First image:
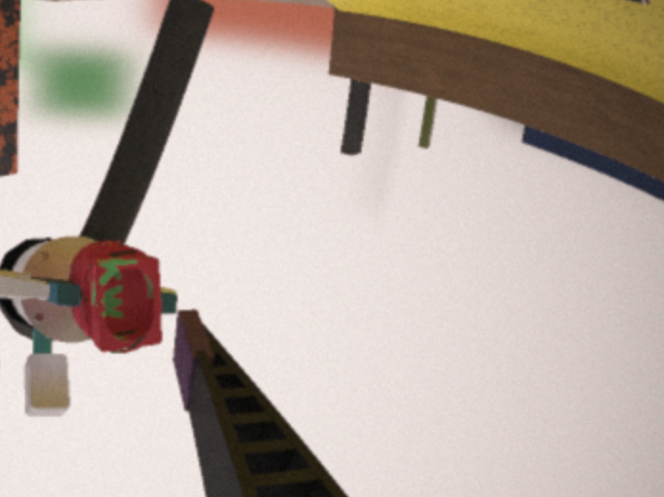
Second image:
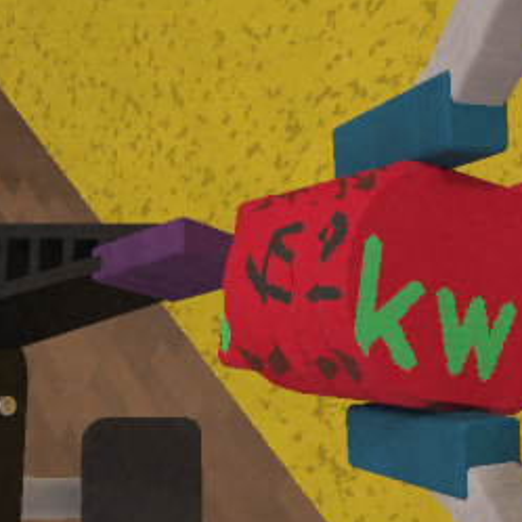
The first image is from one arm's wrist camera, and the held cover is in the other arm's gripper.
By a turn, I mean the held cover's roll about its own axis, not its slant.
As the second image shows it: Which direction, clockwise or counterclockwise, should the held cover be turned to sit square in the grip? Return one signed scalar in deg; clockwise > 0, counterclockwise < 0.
-10.9
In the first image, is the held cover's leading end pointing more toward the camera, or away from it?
Toward
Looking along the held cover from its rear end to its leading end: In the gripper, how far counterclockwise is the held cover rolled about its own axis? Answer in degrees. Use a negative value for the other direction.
-10.9
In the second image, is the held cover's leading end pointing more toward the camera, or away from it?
Away
